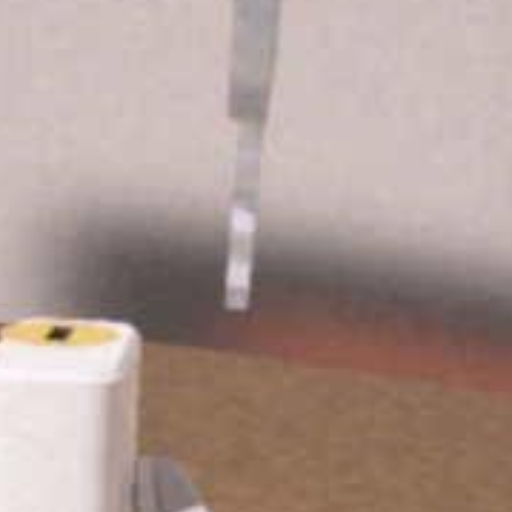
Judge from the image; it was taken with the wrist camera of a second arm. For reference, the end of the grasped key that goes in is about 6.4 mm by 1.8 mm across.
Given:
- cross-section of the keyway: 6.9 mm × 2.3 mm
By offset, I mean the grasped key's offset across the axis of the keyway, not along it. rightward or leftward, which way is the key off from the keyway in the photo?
rightward

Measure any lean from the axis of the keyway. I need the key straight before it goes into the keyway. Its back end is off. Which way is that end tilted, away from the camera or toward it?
Toward the camera.

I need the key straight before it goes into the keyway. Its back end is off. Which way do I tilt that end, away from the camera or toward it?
Away from the camera.

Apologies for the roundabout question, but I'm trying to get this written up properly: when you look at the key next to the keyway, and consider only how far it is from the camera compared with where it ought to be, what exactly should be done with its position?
Move it farther from the camera

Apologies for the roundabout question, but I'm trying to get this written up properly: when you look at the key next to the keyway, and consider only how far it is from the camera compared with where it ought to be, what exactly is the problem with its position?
It's too close to the camera

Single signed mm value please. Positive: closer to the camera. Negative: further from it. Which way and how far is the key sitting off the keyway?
16.6
